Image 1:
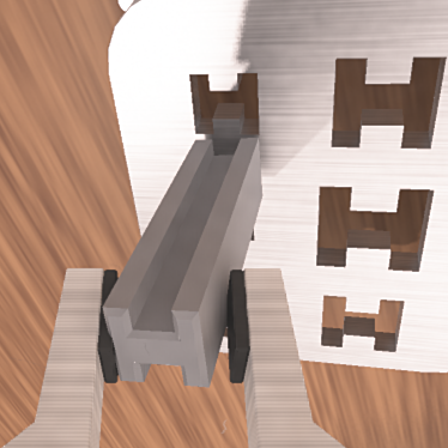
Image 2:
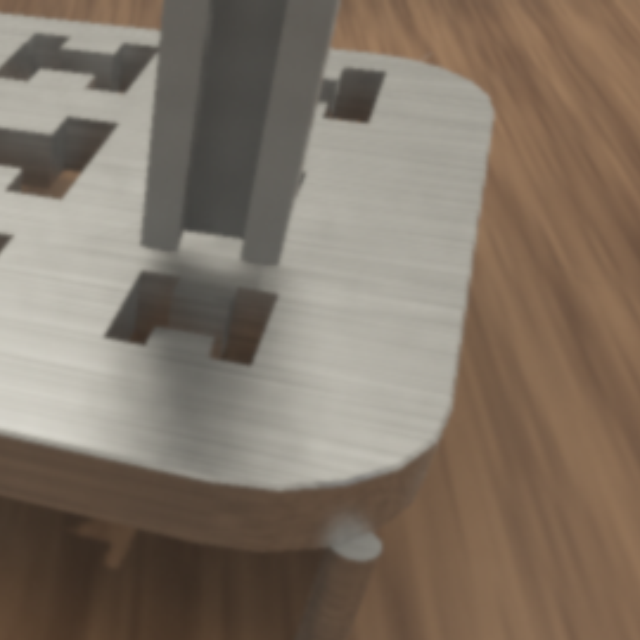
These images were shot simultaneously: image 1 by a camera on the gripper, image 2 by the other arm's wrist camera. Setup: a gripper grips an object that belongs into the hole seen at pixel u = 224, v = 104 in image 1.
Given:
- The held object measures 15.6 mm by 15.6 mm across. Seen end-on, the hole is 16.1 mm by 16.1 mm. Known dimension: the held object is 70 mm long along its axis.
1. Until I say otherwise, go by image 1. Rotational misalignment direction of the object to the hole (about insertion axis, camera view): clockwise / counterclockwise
counterclockwise

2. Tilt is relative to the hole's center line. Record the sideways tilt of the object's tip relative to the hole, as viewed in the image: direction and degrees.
Right, 3.2°

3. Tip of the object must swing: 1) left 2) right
1

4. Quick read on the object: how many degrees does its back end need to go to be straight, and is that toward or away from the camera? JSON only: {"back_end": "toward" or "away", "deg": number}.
{"back_end": "away", "deg": 8.1}

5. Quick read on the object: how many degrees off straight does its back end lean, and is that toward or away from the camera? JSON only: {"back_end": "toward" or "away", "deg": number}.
{"back_end": "toward", "deg": 8.1}

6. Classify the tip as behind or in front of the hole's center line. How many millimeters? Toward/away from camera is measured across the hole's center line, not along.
behind, 14 mm

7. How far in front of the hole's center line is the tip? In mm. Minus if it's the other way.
-14

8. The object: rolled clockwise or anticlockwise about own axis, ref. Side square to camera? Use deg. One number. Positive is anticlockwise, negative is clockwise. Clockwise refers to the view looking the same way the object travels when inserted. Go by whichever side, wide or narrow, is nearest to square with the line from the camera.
25.1

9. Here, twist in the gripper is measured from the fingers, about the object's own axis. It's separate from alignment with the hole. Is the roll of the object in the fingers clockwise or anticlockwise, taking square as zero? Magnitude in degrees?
anticlockwise, 8.0 deg
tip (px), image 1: x=230, y=166
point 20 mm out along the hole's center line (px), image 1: x=210, y=150
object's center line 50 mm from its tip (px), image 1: x=183, y=281
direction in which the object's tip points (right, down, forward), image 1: [0.24, -0.53, 0.81]
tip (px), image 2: x=219, y=222
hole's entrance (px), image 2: x=193, y=315
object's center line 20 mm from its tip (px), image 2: x=248, y=46
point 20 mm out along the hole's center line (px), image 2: x=224, y=127
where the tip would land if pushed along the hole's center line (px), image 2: x=214, y=253
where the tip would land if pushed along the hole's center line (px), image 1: x=232, y=158
